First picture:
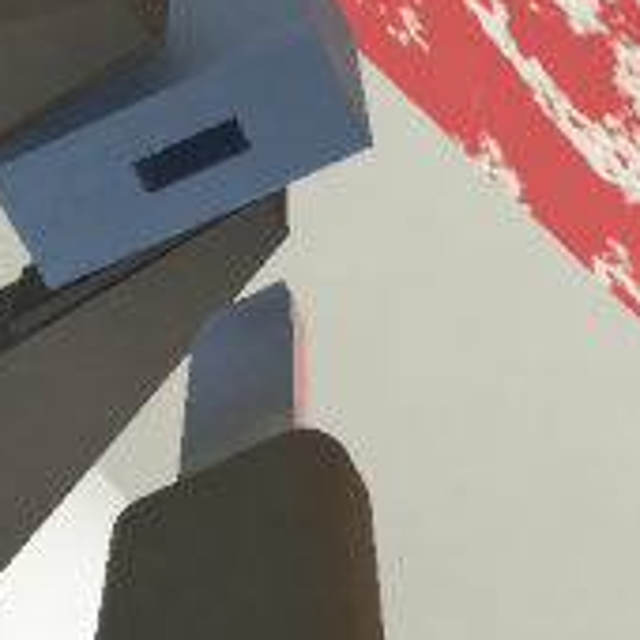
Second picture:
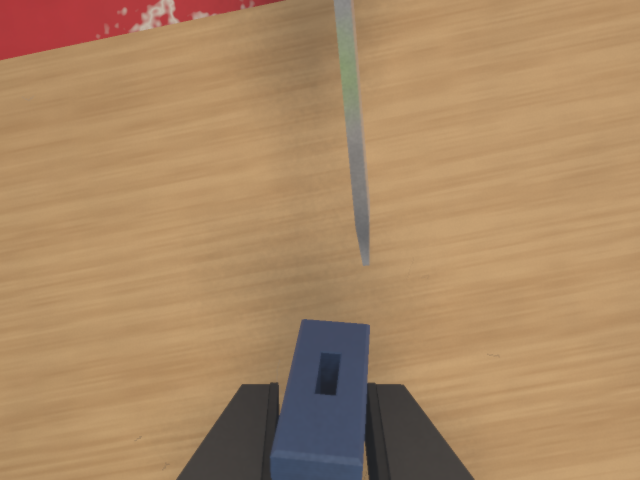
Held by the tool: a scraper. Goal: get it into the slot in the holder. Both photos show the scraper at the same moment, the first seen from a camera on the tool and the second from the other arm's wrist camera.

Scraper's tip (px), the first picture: (248, 301)
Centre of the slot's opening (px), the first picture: (191, 156)
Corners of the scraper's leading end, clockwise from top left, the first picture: (207, 314), (283, 278), (288, 288), (213, 324)
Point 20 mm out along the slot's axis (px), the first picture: (190, 239)
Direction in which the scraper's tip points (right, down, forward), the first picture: [0.03, -0.31, 0.95]
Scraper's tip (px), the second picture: (366, 254)
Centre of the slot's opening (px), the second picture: (328, 372)
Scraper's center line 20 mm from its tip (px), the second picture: (357, 148)
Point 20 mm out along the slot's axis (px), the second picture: (331, 287)
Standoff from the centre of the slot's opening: 26 mm
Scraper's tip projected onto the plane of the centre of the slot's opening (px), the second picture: (359, 363)
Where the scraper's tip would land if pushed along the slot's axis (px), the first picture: (243, 190)
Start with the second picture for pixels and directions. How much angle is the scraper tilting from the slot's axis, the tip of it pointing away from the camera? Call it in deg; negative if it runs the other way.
-2
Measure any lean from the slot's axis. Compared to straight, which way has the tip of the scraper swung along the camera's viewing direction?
Toward the camera
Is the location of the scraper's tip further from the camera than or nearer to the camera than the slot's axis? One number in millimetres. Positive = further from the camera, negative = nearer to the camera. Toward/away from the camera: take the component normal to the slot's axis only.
3
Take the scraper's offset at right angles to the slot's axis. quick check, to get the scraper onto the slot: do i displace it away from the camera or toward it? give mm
toward the camera, 3 mm
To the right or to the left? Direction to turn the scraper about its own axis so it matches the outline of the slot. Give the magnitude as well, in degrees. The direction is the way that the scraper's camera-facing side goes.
Left, 1 degree
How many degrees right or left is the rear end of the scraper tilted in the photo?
8° left.
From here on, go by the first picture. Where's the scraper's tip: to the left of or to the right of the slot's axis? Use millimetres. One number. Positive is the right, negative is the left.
6
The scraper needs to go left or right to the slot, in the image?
Left
